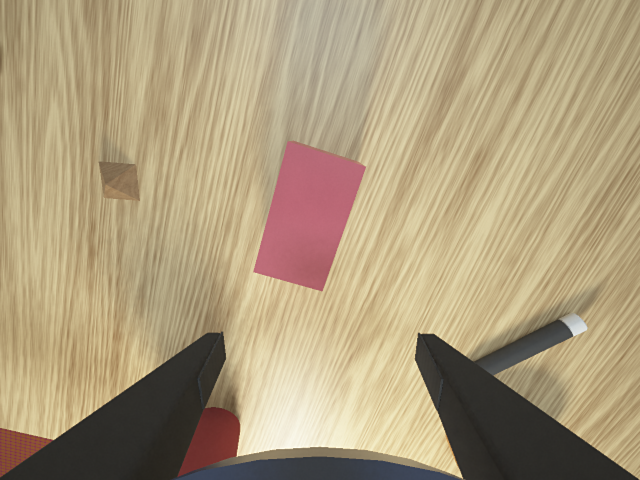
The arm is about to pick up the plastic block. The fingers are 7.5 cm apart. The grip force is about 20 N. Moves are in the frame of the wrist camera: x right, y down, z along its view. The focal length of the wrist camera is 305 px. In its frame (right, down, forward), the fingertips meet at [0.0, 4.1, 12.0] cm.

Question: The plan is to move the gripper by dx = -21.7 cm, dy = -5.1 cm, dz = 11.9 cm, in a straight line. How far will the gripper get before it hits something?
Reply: All the way
